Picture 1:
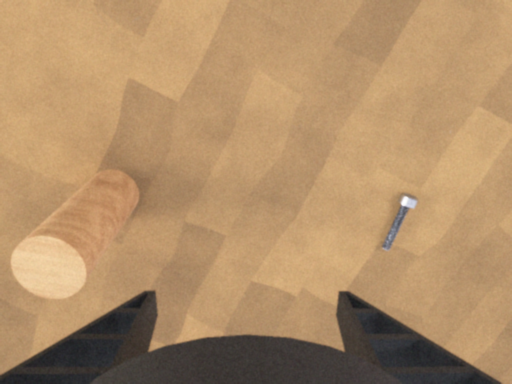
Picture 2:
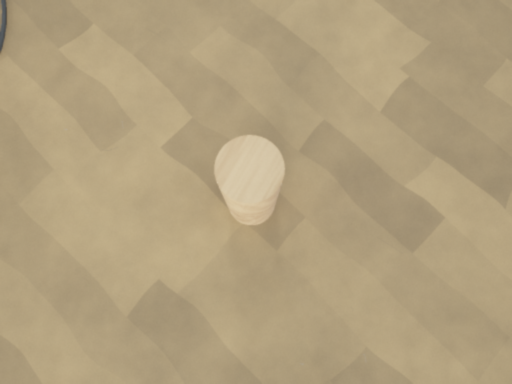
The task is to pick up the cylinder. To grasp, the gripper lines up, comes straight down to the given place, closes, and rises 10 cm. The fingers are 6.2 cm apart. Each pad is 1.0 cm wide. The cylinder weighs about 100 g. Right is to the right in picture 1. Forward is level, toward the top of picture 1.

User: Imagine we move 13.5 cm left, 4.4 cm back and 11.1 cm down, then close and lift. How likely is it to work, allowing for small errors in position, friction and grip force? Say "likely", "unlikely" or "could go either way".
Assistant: unlikely

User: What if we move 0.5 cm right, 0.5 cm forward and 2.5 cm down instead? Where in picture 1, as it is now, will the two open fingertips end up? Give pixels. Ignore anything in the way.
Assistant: [181, 252] and [336, 252]

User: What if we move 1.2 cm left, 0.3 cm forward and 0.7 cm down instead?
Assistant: [126, 283] and [301, 283]

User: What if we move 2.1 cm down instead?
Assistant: [168, 268] and [326, 269]
